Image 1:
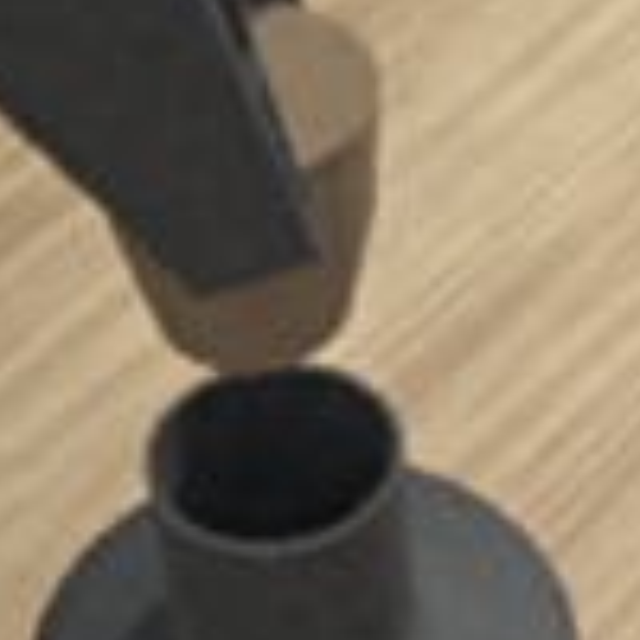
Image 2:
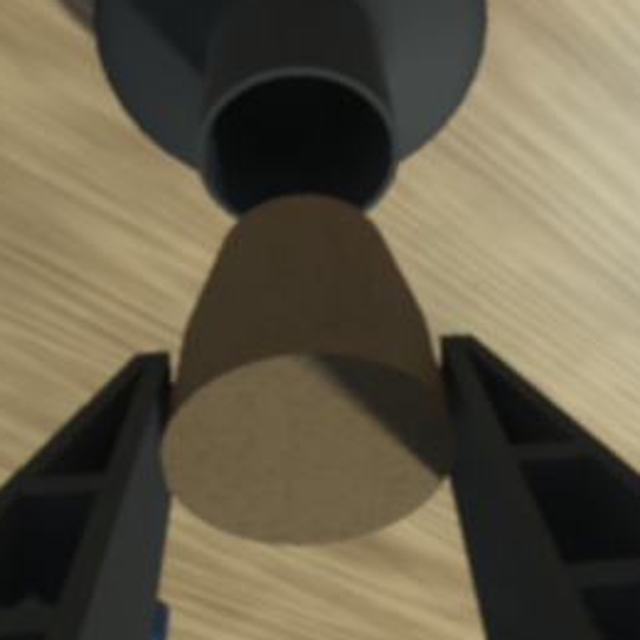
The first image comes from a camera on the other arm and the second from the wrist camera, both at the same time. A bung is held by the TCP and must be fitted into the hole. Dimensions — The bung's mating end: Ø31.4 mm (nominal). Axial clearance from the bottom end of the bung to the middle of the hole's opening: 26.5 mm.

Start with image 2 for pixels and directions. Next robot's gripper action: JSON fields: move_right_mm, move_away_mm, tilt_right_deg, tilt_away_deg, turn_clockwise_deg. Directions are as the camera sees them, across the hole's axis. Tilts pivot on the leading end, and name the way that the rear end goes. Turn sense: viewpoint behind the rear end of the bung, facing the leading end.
{"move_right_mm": -0.1, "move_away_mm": 0.0, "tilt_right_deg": 0, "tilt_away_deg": 0, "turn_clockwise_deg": 0}
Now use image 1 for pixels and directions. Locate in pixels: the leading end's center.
(254, 303)
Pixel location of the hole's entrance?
(273, 452)
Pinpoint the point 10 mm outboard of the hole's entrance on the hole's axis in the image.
(266, 398)
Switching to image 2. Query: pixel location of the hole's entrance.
(299, 156)
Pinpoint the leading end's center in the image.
(303, 262)
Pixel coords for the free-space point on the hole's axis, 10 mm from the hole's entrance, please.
(300, 192)
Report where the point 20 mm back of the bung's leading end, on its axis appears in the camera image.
(307, 369)
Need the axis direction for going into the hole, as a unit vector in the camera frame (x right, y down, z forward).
[-0.09, -0.53, 0.84]
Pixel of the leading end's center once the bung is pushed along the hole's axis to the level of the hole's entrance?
(299, 156)
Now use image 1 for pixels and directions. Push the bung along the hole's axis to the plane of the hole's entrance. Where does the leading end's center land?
(273, 451)
